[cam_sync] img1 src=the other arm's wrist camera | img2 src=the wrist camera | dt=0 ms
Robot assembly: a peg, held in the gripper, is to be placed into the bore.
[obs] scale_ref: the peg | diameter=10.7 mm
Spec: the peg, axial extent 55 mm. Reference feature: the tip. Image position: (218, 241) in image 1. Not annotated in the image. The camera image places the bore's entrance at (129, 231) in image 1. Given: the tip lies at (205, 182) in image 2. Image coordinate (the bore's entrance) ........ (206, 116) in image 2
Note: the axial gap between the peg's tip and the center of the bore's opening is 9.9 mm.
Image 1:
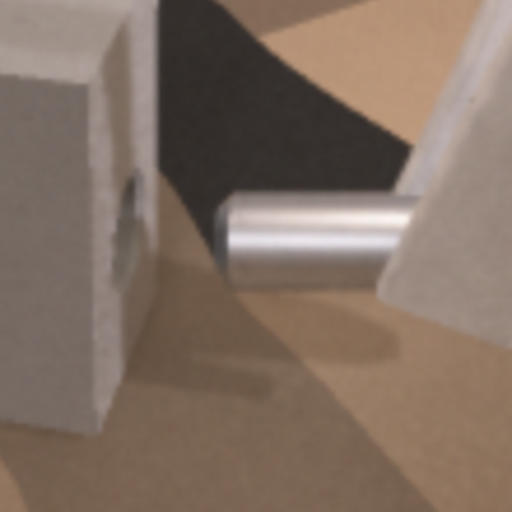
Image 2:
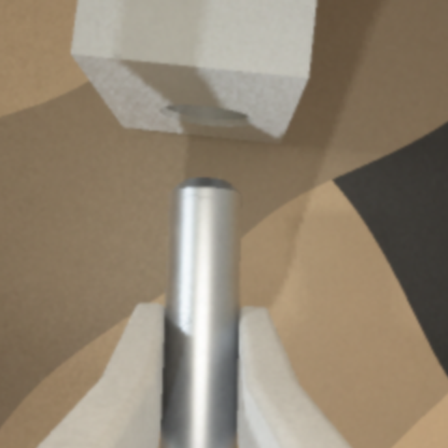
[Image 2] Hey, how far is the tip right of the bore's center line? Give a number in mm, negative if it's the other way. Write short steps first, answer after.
Tip at (205, 182), bore at (206, 116)
Gap along the axis ≈ 9.9 mm
Pushed straight in, it lands at (213, 117)
Its miss has a component of 6.2 px right
Scale that way ≈ 6.72 px/mm
Offset = 6.2 / 6.72 = 0.9 mm
Answer: +0.9

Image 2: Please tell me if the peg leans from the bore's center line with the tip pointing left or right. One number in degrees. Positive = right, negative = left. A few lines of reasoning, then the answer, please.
Tip at (205, 182)
30 mm back along its center line: (199, 391)
If it were straight, that would be at (182, 388)
The difference has a component of 17.8 px right
At about 7.03 px/mm, that's 17.8 / 7.03 = 2.5 mm
Its rear end leans asin(2.5 / 30) = 5° that way, so its tip points left
Answer: -5

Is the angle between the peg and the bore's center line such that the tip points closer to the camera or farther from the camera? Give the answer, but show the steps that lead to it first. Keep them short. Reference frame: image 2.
Tip at (205, 182)
30 mm back along its center line: (199, 391)
If it were straight, that would be at (182, 388)
The difference has a component of 3.4 px closer to the camera
At about 1.14 px/mm, that's 3.4 / 1.14 = 3.0 mm
Its rear end leans asin(3.0 / 30) = 6° that way, so its tip points farther from the camera
Answer: farther

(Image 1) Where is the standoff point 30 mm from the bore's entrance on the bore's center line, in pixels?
(399, 270)

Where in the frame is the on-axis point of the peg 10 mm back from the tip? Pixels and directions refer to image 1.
(309, 242)

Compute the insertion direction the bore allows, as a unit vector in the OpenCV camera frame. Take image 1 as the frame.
[-0.99, -0.14, 0.08]

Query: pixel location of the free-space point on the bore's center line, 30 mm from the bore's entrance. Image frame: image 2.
(183, 318)

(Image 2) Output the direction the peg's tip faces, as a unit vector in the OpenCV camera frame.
[0.03, -0.98, 0.19]

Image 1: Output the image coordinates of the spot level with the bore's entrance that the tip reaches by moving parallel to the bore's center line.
(131, 228)
